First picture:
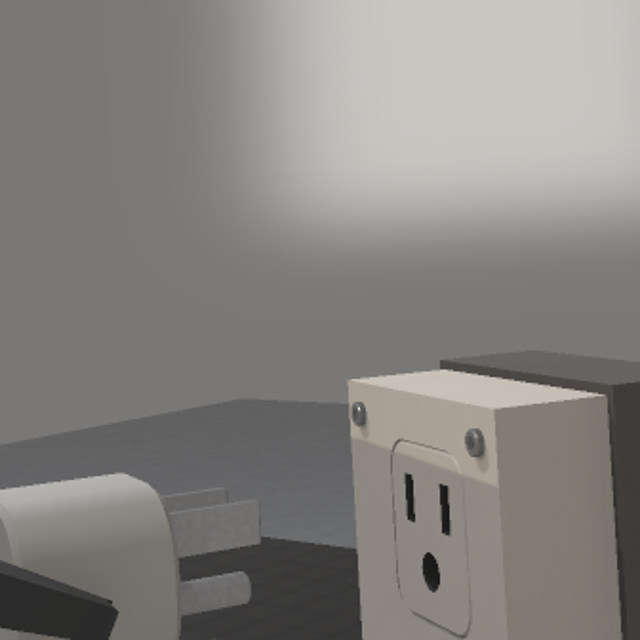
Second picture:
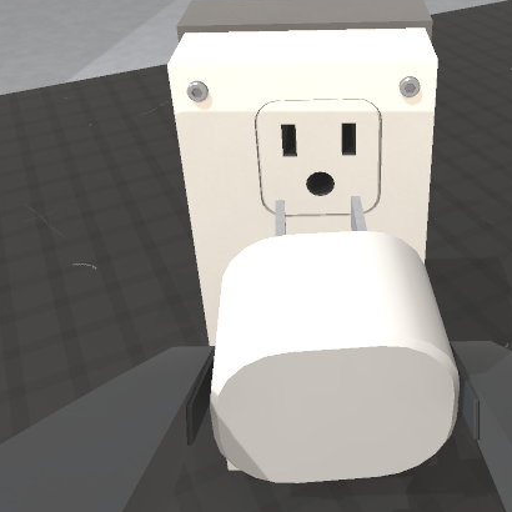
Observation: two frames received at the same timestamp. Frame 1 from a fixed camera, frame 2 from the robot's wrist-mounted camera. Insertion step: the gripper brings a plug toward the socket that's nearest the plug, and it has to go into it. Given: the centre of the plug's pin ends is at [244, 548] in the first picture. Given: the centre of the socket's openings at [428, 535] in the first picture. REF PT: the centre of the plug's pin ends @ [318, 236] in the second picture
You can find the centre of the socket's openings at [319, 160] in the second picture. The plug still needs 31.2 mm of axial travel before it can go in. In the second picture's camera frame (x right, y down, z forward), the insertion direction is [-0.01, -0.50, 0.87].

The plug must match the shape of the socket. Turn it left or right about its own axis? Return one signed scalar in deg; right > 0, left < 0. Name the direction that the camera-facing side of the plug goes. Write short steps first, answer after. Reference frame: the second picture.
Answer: Across its tip, its midline runs from [277, 239] to [359, 234]
Matched to the socket, that would run from [277, 239] to [359, 234]
So it's rolled about 0°
Answer: 0
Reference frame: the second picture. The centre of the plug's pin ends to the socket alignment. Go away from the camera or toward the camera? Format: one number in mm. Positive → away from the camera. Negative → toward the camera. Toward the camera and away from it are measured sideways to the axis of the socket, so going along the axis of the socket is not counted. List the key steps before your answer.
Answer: The second picture: tip at [318, 236], socket at [319, 160]
The first picture: tip at [244, 548], socket at [428, 535]
Let g be the gap along the axis, d the offset away from the second picture's camera, and s the offset to the right in the second picture
s ≈ -0.1 mm
In the second picture it looks 13.2 mm out along the axis: 0.5 g + 0.87 d = 13.2
In the first picture it looks 28.0 mm out along the axis: 0.9 g + 0.12 d - 0.41 s = 28.0
Solving: g = 31.5 mm, d = -2.9 mm
Answer: 2.9
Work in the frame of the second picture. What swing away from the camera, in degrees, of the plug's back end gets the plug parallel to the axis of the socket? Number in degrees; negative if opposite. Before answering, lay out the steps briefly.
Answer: Tip at [318, 236]
30 mm back along its center line: [332, 368]
If it were straight, that would be at [317, 369]
The difference has a component of 0.4 px toward the camera
At about 5.27 px/mm, that's 0.4 / 5.27 = 0.1 mm
Its back end leans asin(0.1 / 30) = 0° that way
Answer: 0
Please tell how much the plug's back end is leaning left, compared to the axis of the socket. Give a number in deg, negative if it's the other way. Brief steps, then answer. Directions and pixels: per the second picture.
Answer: Tip at [318, 236]
30 mm back along its center line: [332, 368]
If it were straight, that would be at [317, 369]
The difference has a component of 14.2 px right
At about 7.41 px/mm, that's 14.2 / 7.41 = 1.9 mm
Its back end leans asin(1.9 / 30) = 4° that way, so its tip points left
Answer: -4
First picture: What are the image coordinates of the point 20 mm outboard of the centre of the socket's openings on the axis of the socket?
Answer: [313, 554]
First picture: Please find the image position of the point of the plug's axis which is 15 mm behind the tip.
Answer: [150, 564]
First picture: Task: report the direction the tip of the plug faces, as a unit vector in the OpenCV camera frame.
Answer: [0.88, -0.04, 0.47]
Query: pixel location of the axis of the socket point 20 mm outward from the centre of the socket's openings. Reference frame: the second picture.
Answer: [319, 212]
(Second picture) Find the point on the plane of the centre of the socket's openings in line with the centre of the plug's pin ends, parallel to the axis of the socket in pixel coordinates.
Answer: [319, 150]
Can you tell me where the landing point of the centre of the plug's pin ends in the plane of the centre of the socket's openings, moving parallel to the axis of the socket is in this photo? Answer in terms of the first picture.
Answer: [428, 519]
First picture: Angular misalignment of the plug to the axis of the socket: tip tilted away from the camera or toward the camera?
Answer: away
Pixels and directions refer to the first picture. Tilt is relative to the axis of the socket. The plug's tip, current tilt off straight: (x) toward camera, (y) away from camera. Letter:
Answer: y
